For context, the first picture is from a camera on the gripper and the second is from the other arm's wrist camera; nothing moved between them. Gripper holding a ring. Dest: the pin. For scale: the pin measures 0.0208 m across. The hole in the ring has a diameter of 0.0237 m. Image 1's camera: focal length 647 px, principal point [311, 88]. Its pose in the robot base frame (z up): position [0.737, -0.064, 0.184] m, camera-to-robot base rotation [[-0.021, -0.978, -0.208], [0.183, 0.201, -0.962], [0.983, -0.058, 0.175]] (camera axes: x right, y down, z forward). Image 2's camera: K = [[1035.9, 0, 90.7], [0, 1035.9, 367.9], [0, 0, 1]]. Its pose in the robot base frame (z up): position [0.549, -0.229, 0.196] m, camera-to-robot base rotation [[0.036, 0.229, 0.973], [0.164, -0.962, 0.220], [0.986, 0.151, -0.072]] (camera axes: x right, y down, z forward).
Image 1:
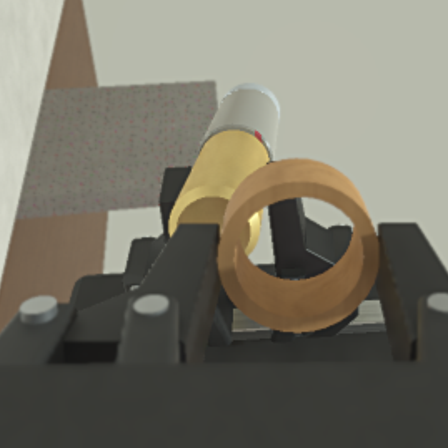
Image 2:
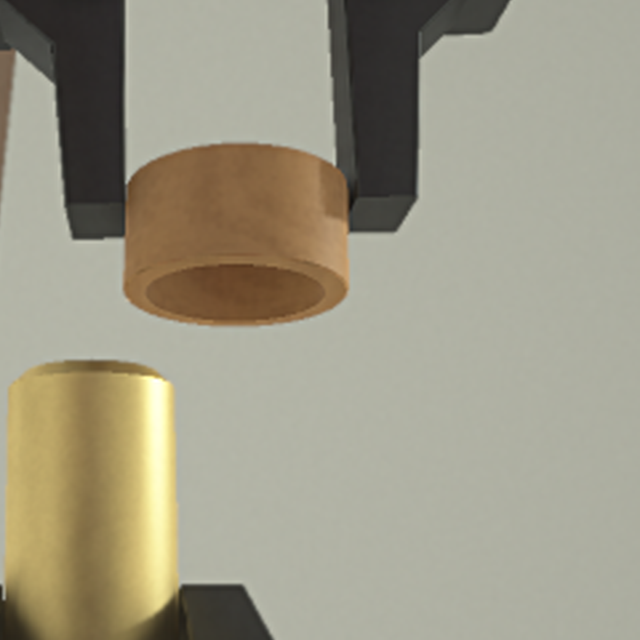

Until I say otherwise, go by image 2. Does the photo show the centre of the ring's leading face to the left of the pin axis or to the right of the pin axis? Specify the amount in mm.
18.5 mm right
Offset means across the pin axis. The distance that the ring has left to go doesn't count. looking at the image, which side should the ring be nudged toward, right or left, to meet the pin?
left
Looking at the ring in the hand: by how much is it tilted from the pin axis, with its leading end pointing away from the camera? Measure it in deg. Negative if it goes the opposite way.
-1
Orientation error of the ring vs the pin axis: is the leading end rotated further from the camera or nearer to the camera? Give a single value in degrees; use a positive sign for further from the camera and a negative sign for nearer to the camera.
-1
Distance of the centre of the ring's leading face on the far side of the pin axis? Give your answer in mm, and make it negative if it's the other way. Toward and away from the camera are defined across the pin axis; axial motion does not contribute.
6.6
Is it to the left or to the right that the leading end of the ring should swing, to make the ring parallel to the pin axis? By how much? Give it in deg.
2° right
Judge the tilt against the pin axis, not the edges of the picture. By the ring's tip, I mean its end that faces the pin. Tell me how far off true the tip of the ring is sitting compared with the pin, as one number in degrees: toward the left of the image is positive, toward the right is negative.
2°
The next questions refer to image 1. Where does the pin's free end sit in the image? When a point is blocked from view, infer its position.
[213, 231]
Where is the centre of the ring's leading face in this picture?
[296, 226]
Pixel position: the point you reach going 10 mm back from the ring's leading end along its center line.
[298, 247]
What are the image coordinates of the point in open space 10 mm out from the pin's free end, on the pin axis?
[207, 251]
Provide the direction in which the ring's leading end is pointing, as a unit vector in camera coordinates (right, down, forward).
[-0.06, -0.18, 0.98]
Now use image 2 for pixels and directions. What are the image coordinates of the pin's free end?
[91, 375]
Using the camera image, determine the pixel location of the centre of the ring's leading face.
[234, 295]
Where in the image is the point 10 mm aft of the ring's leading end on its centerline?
[234, 224]
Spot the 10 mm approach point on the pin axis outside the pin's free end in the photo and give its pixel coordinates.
[91, 298]
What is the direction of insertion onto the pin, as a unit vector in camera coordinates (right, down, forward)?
[0.00, 0.97, -0.23]
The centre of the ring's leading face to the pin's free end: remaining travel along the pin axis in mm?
12.1 mm
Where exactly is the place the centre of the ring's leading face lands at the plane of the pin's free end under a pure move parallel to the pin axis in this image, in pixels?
[237, 384]
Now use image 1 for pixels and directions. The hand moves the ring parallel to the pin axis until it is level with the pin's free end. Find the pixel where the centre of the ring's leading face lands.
[296, 204]
